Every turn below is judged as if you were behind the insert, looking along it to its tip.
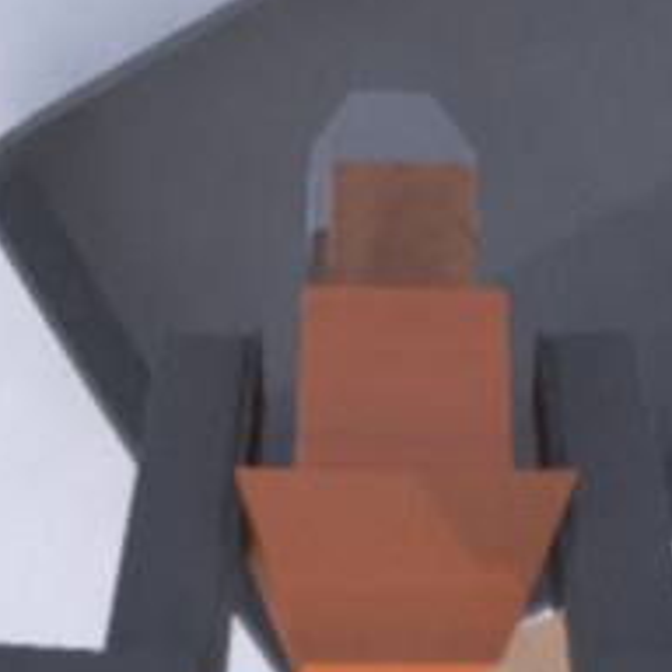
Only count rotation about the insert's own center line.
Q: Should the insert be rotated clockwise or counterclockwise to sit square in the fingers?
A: counterclockwise
